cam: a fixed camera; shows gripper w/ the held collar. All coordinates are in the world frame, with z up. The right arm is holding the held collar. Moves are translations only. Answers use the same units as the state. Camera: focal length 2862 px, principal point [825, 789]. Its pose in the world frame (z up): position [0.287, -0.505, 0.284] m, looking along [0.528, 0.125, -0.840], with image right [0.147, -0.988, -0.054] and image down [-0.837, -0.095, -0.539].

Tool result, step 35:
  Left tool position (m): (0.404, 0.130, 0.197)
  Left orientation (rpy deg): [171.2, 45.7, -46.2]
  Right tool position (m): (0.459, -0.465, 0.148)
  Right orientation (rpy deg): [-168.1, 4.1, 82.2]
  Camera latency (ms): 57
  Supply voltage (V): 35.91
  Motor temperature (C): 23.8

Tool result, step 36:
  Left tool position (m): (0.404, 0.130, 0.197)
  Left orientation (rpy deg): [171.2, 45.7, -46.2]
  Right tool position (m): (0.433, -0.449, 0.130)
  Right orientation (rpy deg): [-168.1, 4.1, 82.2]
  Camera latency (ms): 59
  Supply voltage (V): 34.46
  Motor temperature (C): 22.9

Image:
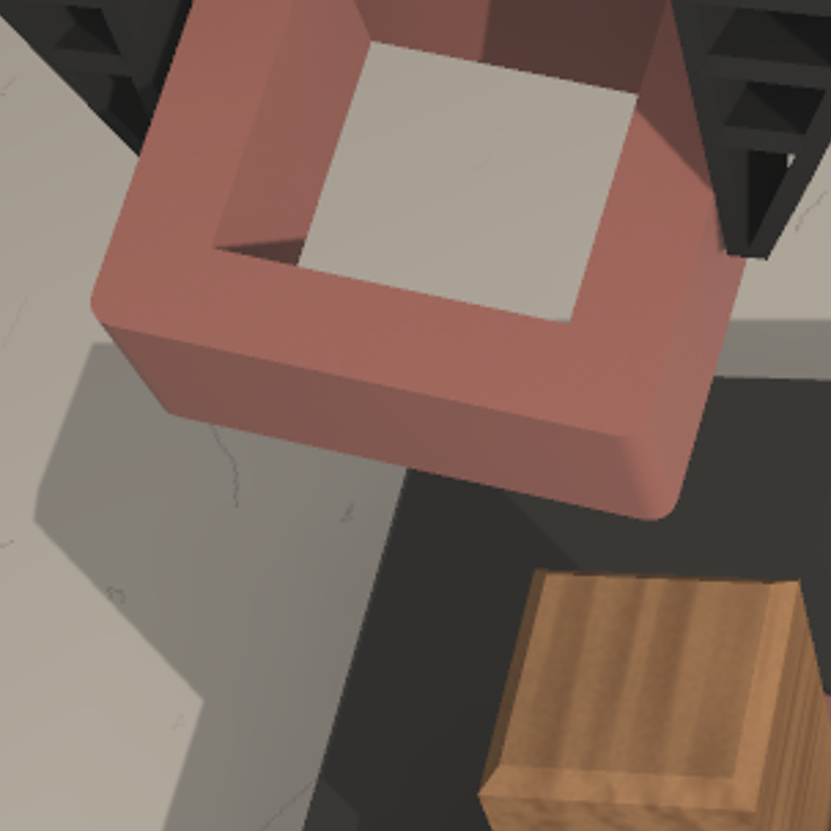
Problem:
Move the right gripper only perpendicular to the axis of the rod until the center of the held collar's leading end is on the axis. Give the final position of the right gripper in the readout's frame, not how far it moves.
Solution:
(0.428, -0.452, 0.130)
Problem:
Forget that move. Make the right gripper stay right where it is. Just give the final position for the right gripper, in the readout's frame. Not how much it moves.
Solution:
(0.433, -0.449, 0.130)
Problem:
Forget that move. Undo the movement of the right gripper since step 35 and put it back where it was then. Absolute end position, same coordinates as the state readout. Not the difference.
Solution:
(0.459, -0.465, 0.148)
